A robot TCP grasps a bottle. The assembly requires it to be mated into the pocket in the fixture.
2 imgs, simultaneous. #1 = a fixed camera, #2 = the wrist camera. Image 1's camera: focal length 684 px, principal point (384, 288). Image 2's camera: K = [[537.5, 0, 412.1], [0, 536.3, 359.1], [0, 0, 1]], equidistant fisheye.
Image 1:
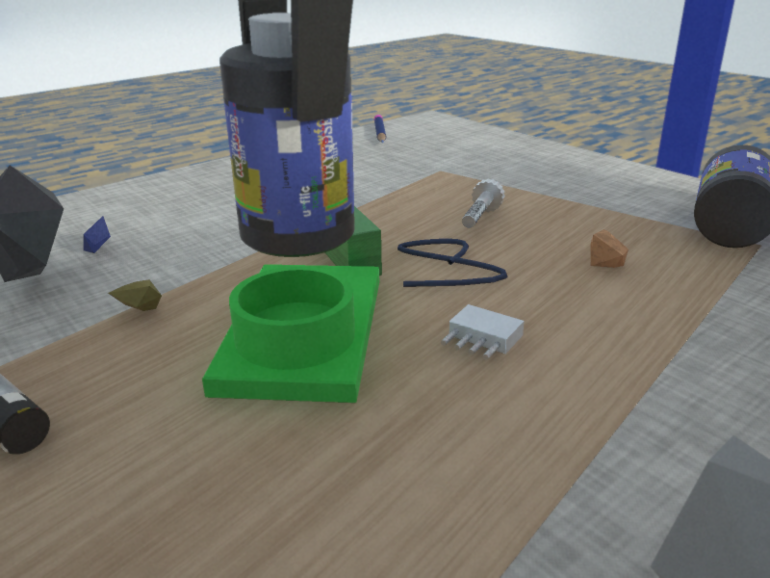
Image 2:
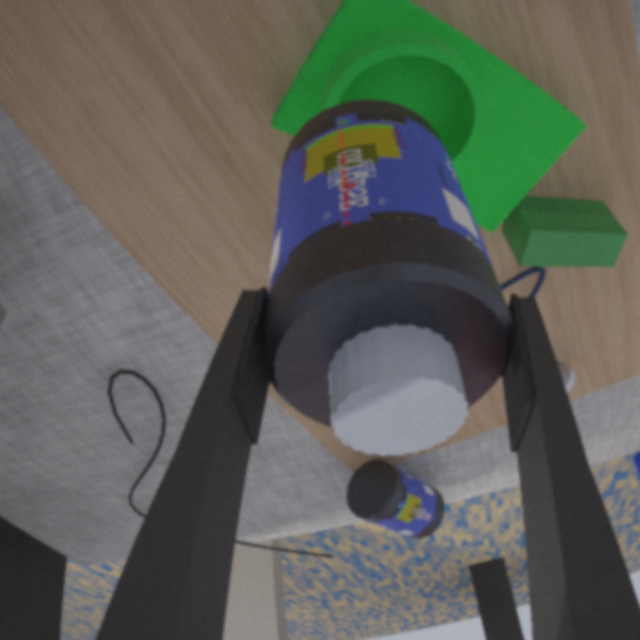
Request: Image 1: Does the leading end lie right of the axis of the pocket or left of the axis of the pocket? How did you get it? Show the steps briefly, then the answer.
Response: Leading end at (297, 233), pocket at (291, 293)
Gap along the axis ≈ 39.1 mm
Pushed straight in, it lands at (304, 310)
Its miss has a component of 11.2 px right
Scale that way ≈ 2.12 px/mm
Offset = 11.2 / 2.12 = 5.3 mm
Answer: Right
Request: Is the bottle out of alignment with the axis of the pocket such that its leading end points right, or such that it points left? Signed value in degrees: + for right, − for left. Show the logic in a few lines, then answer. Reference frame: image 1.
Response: Leading end at (297, 233)
50 mm back along its center line: (289, 120)
If it were straight, that would be at (288, 119)
The difference has a component of 1.5 px right
At about 2.5 px/mm, that's 1.5 / 2.5 = 0.6 mm
Its back end leans asin(0.6 / 50) = 1° that way, so its leading end points left
Answer: -1
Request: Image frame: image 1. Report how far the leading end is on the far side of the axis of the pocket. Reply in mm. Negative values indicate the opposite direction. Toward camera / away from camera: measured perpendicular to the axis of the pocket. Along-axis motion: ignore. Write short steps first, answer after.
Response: Image 1: leading end at (297, 233), pocket at (291, 293)
Image 2: leading end at (365, 172), pocket at (406, 121)
Let g be the gap along the axis, d the offset away from image 1's camera, and s the offset to the right in image 1
s ≈ 5.3 mm
In image 1 it looks 26.0 mm out along the axis: 0.88 g + 0.47 d = 26.0
In image 2 it looks -17.2 mm across the axis (right is positive): 0.76 d - 0.64 s = -17.2
Solving: g = 39.2 mm, d = -18.2 mm
Answer: -18.2
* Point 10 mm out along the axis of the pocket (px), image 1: (289, 275)
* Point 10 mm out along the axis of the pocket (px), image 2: (411, 132)
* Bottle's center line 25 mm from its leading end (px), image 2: (371, 218)
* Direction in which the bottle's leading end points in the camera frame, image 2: [-0.14, -0.76, 0.64]
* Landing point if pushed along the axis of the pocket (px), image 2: (354, 121)
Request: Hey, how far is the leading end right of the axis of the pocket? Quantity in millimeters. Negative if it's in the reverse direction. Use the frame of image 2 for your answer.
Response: -17.9
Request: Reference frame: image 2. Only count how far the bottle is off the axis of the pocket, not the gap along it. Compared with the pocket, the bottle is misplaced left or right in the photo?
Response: Left
